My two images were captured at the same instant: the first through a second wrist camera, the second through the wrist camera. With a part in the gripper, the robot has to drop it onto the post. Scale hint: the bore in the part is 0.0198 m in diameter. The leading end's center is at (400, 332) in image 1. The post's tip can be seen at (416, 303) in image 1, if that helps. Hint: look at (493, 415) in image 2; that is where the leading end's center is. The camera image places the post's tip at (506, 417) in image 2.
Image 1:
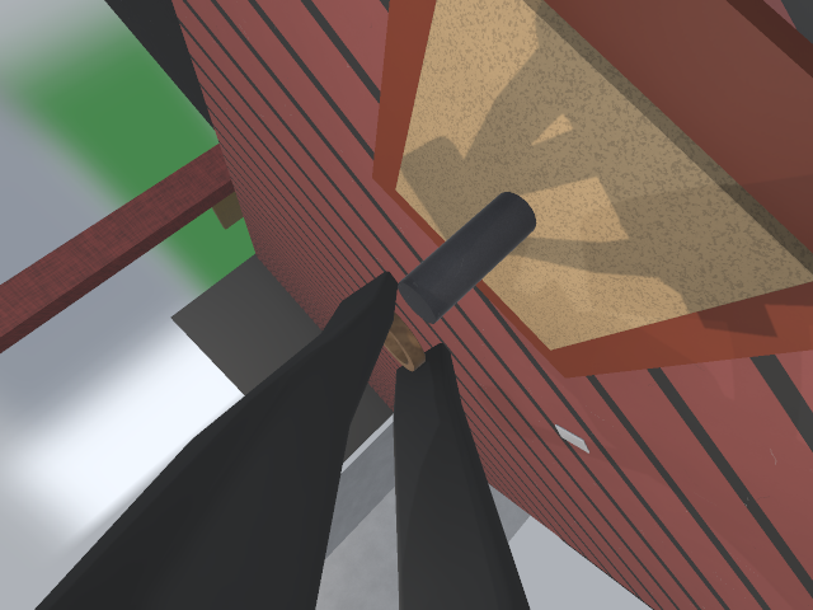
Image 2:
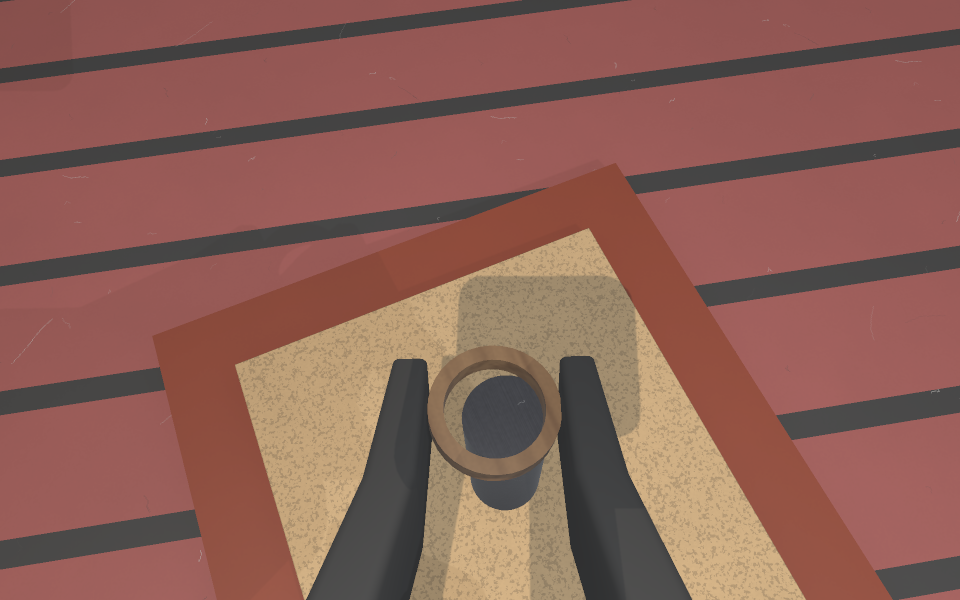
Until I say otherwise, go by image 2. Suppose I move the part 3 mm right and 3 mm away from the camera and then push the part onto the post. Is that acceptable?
No. Swing the part's back end 4 deg left, pivoting on its leading end. Then make that move, and push it straight on.
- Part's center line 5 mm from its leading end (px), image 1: (389, 341)
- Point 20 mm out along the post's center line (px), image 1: (374, 341)
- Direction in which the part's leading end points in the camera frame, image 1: [0.76, -0.60, 0.27]
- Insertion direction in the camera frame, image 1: [0.72, -0.65, 0.26]
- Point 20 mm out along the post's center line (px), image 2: (507, 386)
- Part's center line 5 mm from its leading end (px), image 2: (494, 407)
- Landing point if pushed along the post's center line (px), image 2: (493, 432)
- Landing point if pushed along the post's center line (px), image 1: (424, 310)
